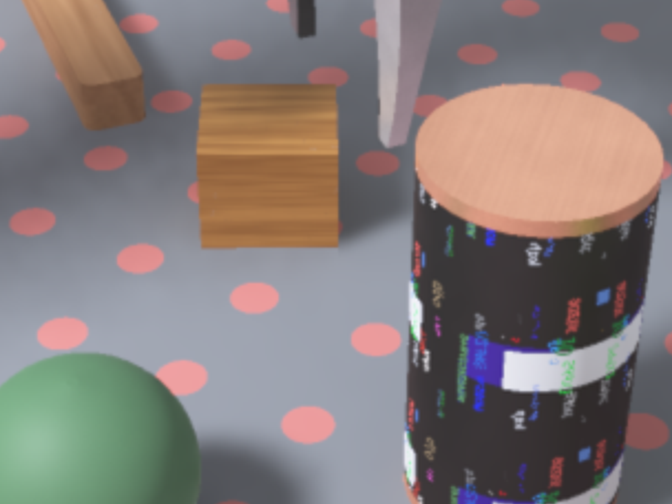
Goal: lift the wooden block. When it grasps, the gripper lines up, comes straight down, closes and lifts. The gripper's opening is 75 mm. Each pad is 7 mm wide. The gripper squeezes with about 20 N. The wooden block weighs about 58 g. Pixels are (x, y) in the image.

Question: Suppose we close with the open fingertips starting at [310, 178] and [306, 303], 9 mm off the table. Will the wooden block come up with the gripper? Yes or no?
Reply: No
